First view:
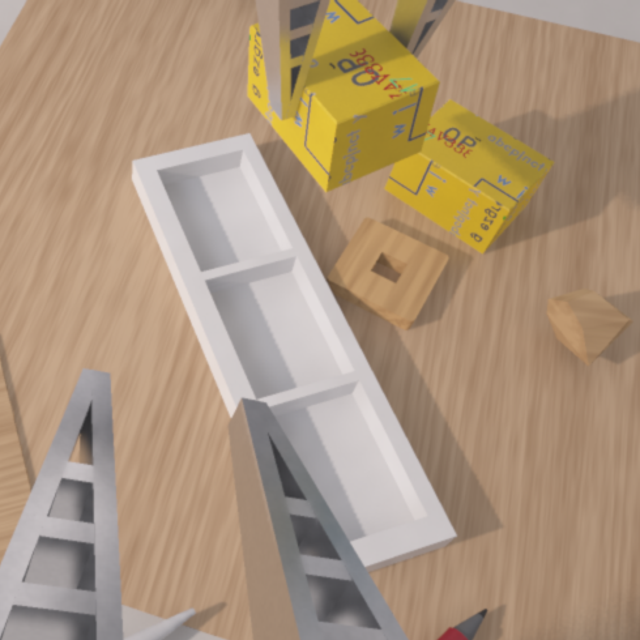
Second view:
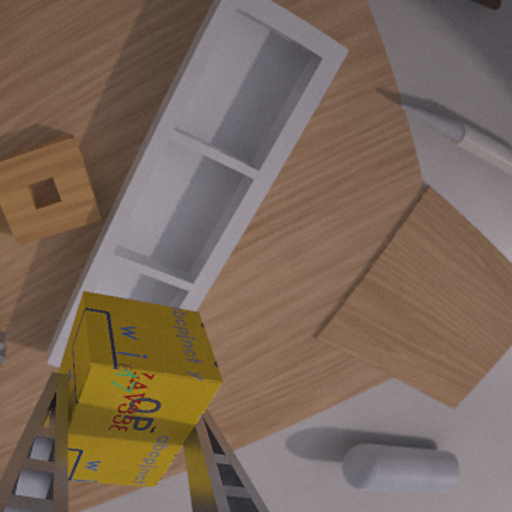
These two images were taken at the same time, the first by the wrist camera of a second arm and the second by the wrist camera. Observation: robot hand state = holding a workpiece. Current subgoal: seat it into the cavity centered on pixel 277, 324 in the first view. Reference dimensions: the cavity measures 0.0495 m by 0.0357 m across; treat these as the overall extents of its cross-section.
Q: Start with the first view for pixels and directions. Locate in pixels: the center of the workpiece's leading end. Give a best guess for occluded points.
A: (331, 124)

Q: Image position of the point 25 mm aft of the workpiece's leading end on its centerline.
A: (340, 56)

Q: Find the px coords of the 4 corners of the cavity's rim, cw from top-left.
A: (204, 280), (296, 256), (354, 370), (256, 399)

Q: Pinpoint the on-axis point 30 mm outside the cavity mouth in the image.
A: (292, 275)

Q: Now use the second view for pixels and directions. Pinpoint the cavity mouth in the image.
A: (182, 216)

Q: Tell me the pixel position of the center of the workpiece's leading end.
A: (117, 362)

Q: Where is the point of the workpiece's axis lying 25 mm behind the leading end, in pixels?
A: (127, 431)

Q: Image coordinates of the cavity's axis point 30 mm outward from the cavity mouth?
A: (198, 251)

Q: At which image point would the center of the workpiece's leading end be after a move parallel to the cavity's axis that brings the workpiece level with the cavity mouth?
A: (107, 261)

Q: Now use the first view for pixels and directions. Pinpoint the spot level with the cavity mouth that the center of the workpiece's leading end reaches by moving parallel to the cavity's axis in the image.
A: (293, 248)

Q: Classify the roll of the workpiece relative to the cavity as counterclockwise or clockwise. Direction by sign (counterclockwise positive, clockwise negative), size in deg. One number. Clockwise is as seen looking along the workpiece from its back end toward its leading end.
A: +7

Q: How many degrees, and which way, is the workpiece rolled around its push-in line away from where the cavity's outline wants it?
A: 7° counterclockwise.

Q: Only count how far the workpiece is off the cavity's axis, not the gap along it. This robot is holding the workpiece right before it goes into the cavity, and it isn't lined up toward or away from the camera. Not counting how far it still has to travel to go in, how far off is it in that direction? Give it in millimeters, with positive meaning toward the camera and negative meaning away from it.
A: -33.7 mm

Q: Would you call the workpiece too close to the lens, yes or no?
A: No

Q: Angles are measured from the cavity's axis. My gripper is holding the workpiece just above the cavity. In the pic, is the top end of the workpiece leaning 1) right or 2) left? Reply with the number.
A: 2

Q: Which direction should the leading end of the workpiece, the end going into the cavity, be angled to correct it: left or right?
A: left

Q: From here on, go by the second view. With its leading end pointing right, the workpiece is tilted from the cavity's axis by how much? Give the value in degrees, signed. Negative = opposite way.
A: -1
